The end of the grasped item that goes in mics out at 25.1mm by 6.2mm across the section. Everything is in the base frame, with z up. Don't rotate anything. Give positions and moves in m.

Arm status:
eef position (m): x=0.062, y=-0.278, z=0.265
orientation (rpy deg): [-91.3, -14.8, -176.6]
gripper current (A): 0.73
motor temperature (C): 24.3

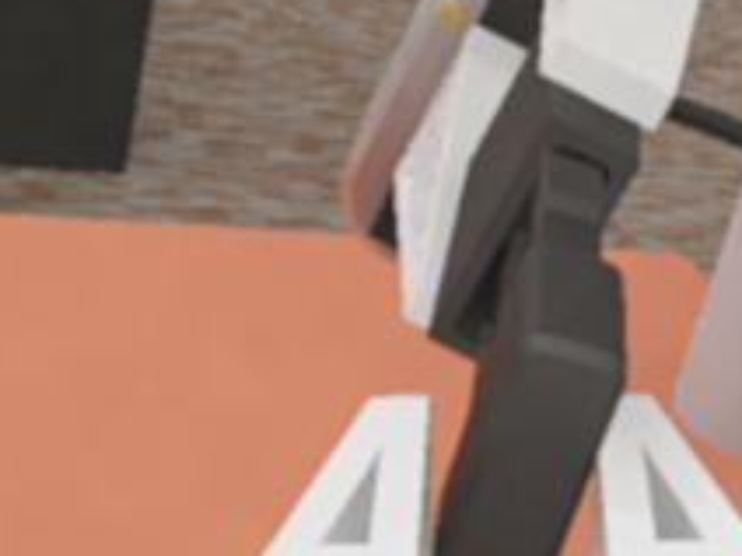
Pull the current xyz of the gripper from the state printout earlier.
x=0.062, y=-0.278, z=0.265
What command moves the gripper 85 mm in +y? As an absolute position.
x=0.062, y=-0.193, z=0.265
